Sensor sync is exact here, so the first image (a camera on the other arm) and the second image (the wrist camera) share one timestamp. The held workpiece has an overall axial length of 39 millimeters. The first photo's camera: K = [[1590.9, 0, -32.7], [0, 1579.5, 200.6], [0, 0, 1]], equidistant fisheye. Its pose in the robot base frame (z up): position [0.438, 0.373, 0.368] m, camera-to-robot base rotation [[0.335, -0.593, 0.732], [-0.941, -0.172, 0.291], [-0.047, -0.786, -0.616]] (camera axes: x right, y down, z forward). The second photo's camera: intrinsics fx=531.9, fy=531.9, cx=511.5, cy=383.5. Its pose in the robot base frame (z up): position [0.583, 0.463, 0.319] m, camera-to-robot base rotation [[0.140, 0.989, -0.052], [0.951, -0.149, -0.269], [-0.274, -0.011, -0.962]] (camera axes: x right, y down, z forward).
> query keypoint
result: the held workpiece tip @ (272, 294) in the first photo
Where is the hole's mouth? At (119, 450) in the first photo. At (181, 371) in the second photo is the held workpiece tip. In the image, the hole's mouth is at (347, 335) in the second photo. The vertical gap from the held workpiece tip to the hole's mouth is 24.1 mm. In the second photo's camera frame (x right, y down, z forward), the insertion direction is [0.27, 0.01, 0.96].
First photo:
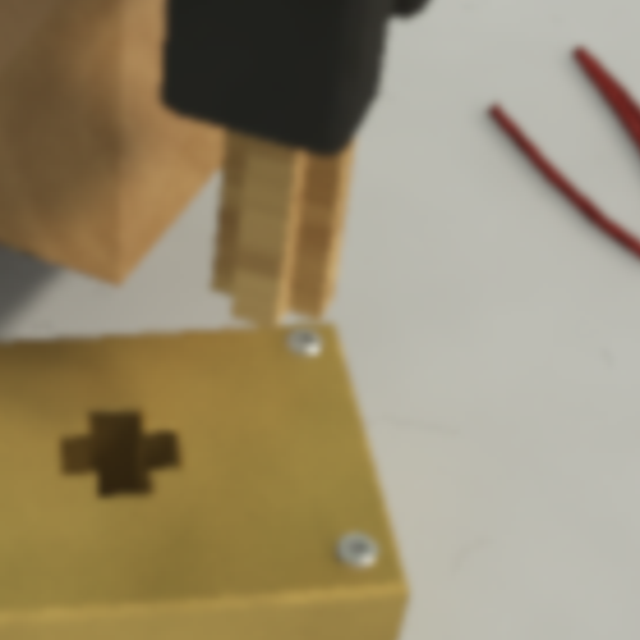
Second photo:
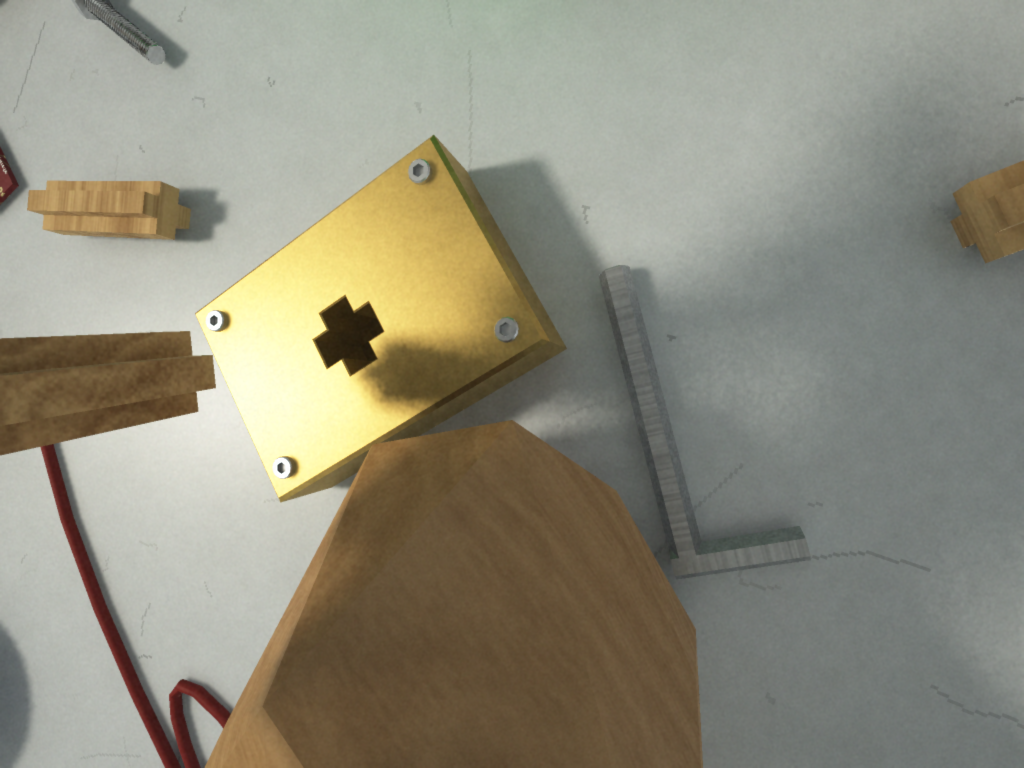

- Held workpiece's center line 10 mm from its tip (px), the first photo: (281, 216)
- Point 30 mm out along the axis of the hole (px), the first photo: (124, 259)
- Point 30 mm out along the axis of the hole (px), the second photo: (225, 314)
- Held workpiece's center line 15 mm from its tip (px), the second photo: (84, 384)
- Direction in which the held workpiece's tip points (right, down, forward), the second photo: [0.25, -0.13, 0.96]
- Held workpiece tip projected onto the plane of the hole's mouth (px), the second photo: (284, 375)
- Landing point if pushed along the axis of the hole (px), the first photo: (255, 443)

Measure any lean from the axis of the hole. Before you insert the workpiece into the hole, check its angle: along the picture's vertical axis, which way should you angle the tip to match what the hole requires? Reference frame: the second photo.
Down

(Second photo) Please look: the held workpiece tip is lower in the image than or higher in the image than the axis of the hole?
Lower

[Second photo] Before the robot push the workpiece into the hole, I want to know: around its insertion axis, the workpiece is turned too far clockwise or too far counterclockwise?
Too far clockwise

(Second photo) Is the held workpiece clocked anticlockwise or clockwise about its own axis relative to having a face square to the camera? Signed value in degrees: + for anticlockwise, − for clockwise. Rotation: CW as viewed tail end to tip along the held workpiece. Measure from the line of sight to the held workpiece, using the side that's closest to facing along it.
-5.7

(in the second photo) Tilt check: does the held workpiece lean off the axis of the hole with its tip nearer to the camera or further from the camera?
Further

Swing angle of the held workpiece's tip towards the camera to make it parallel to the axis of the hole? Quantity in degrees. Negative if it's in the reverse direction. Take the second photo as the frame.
2.1

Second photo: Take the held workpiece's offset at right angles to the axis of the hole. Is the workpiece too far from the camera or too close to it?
Too far from the camera, by 13.6 mm.

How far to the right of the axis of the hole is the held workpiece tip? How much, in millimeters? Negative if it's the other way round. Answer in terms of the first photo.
16.2

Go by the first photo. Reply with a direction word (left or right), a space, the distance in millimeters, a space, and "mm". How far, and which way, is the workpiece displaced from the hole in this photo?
right 16.2 mm
